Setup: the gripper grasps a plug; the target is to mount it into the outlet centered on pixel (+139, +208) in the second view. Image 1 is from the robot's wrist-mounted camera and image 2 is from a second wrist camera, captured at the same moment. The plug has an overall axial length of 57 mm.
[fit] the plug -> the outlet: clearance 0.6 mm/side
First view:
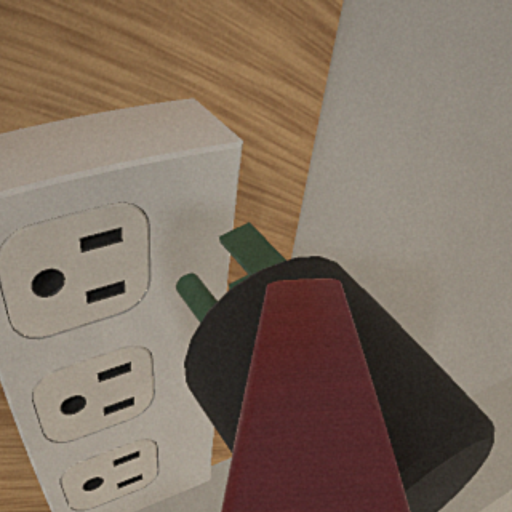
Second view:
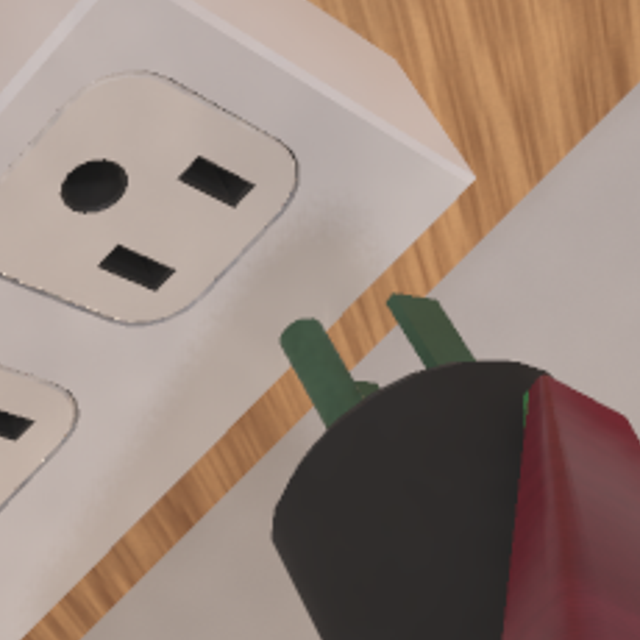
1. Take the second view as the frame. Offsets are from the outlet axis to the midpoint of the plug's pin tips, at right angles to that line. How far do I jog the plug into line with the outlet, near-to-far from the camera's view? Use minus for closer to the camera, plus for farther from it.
-19.7 mm
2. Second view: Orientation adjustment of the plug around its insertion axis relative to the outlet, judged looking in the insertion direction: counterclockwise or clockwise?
clockwise
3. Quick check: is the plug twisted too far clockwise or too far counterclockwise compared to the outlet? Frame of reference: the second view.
counterclockwise
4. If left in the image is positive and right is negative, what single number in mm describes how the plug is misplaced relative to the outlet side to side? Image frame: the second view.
-12.2 mm
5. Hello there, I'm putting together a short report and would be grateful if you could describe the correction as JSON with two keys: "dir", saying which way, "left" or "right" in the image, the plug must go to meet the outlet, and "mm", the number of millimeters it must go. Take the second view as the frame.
{"dir": "left", "mm": 12.2}
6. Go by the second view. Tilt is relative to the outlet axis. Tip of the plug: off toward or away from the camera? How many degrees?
Toward, 1.8°
